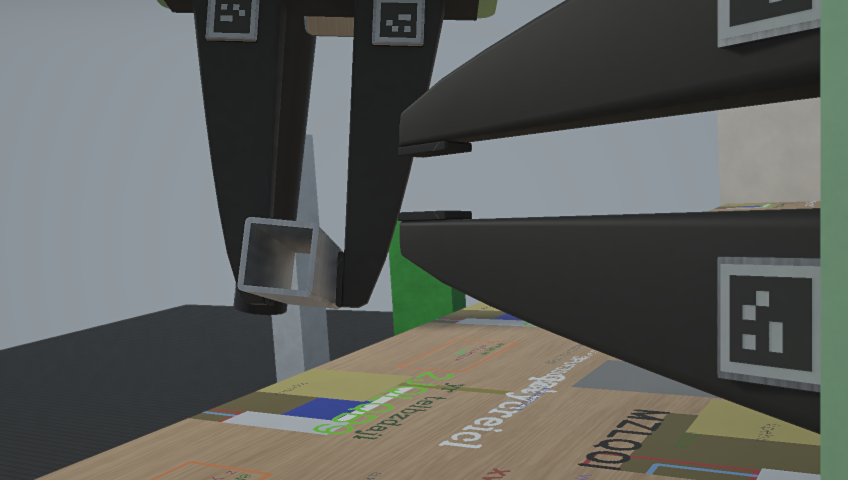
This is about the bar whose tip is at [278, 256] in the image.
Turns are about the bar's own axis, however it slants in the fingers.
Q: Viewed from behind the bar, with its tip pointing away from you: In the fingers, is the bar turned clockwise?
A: no
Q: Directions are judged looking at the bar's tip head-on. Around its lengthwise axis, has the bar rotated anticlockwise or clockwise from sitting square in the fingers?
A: clockwise
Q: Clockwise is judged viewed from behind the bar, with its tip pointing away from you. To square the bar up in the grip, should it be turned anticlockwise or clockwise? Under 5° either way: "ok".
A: ok
